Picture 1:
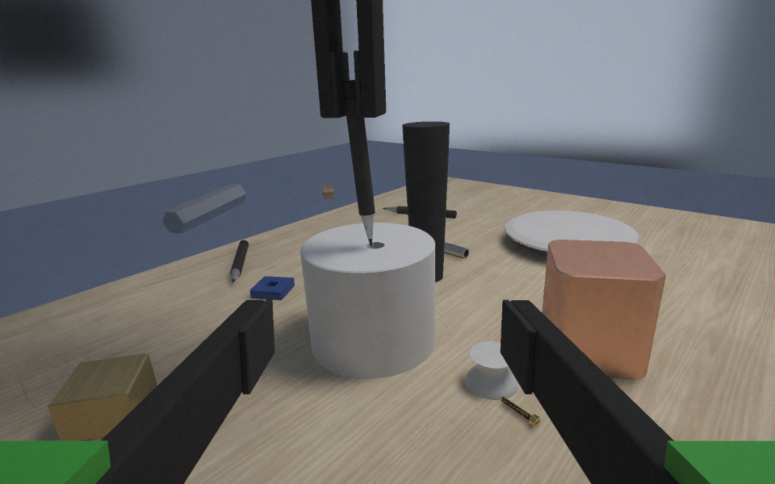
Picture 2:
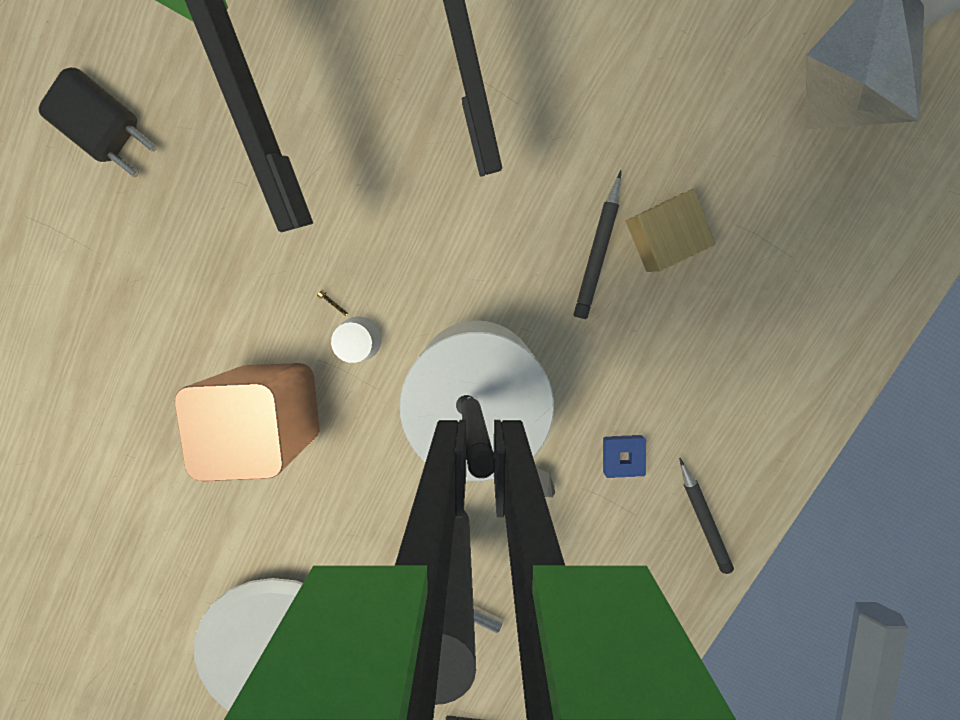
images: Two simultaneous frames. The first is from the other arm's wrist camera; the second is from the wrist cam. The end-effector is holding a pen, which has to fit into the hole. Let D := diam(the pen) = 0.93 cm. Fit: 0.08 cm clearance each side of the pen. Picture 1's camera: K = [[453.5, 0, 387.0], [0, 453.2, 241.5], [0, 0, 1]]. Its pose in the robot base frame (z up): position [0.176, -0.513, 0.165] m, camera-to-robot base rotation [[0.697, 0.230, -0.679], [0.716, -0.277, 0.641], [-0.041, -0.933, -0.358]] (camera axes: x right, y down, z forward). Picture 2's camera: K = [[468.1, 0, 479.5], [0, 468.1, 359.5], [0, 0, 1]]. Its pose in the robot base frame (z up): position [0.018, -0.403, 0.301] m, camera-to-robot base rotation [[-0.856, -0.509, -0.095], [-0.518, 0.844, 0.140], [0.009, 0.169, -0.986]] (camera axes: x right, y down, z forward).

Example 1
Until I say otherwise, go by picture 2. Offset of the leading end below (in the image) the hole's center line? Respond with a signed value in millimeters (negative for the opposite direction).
-4.4
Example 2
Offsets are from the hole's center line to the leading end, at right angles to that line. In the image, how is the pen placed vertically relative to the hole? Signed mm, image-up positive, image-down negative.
+4.4 mm
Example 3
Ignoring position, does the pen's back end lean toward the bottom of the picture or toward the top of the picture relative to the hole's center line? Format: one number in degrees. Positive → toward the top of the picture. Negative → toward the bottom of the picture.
0
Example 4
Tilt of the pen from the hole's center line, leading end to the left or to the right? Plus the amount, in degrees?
left, 3 degrees
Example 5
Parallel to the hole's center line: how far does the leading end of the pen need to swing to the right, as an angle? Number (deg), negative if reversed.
3
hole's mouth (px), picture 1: (375, 245)
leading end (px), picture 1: (371, 246)
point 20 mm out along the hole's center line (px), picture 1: (373, 213)
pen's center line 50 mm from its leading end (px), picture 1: (360, 160)
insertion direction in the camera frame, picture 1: [0.04, 0.93, 0.36]
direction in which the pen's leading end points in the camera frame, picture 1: [0.10, 0.93, 0.35]
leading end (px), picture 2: (468, 397)
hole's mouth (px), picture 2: (466, 405)
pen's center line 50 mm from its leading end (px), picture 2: (474, 426)
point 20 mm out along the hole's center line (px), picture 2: (465, 416)
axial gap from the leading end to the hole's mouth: 1.2 mm
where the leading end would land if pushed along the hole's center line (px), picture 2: (468, 396)
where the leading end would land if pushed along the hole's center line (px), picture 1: (371, 248)
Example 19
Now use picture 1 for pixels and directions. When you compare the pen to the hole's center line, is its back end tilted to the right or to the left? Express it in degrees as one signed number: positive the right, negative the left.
-3
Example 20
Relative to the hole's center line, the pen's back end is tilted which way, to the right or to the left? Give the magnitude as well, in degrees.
left, 3 degrees
